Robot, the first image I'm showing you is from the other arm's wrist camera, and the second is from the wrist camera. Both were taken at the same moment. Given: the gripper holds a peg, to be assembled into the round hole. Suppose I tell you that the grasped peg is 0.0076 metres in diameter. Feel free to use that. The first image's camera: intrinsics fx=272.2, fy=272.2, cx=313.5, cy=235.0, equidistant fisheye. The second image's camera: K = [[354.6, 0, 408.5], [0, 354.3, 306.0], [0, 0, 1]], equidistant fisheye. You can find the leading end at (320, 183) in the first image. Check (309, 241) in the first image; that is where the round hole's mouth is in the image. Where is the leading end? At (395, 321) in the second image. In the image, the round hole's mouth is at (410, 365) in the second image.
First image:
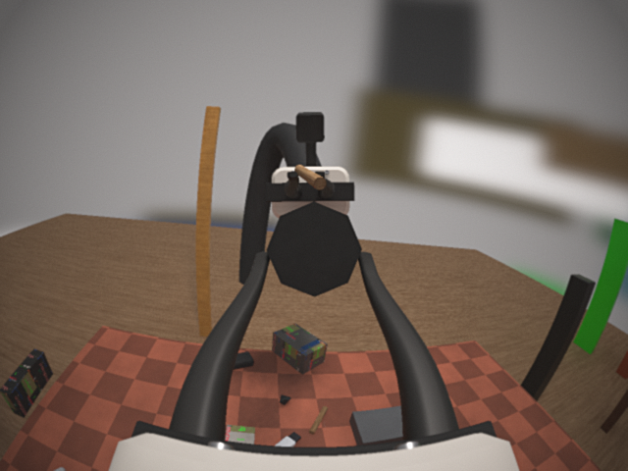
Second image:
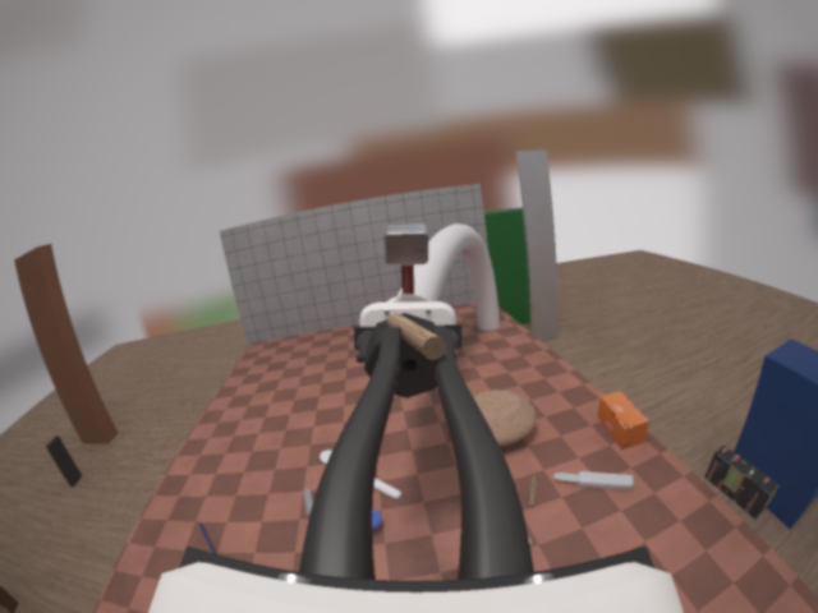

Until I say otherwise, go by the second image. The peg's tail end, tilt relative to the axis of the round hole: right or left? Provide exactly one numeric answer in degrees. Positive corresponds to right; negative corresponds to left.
15.5
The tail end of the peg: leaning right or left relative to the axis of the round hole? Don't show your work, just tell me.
right
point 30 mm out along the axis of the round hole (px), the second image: (411, 407)
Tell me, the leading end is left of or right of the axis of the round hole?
left
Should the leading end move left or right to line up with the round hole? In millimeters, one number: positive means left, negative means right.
-6.8
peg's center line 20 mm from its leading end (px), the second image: (408, 330)
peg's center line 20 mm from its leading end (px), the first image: (310, 176)
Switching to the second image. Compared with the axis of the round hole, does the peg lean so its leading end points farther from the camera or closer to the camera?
farther
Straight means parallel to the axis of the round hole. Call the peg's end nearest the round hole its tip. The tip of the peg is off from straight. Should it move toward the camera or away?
toward
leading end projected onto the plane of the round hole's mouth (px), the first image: (320, 180)
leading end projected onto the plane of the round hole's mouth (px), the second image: (395, 311)
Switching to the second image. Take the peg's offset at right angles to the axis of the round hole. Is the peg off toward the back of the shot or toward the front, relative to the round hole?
Toward the front
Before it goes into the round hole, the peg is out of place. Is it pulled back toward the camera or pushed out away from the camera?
Pulled back
